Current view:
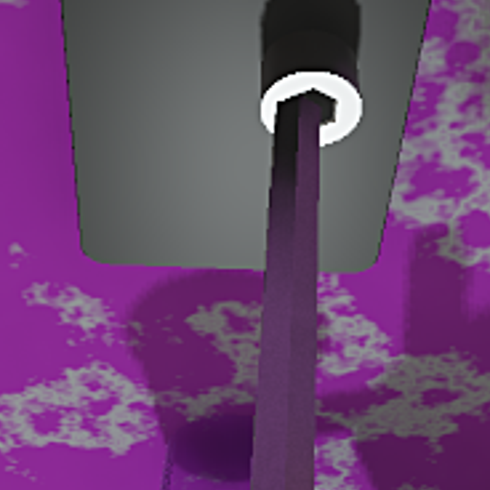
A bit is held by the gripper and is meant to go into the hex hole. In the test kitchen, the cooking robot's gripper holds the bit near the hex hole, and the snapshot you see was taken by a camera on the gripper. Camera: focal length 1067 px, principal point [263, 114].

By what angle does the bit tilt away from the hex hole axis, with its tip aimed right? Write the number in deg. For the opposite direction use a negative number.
3
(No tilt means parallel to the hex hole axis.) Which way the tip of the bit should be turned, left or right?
It should be turned to the left.
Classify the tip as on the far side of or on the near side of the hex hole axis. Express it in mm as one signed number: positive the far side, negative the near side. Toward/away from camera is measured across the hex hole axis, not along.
-4
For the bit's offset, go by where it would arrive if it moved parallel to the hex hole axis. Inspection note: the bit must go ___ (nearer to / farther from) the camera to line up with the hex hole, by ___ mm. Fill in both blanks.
Farther from, 4 mm
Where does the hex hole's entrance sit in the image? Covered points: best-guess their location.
[311, 109]
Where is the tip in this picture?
[297, 111]
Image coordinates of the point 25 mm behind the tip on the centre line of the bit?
[291, 261]
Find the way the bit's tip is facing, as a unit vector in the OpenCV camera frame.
[0.05, -0.67, 0.74]
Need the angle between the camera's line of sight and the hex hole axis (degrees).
42
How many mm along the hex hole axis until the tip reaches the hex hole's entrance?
5 mm
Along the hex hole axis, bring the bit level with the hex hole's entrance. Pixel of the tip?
[296, 85]
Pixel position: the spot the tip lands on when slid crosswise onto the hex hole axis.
[312, 135]
